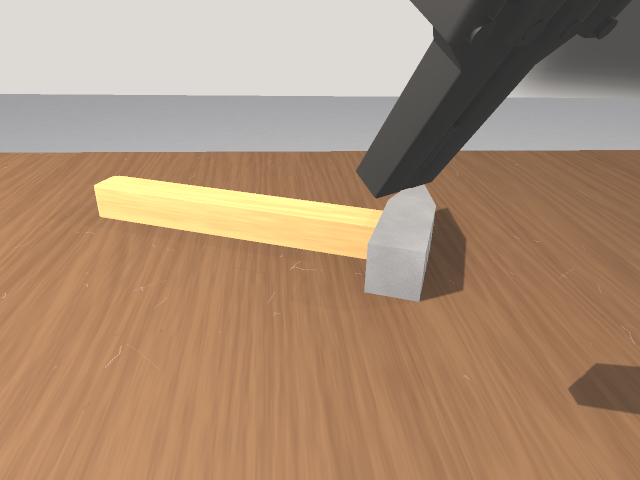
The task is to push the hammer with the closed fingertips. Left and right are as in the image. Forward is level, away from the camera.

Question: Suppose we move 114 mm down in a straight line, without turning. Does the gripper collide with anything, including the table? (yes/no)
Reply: yes
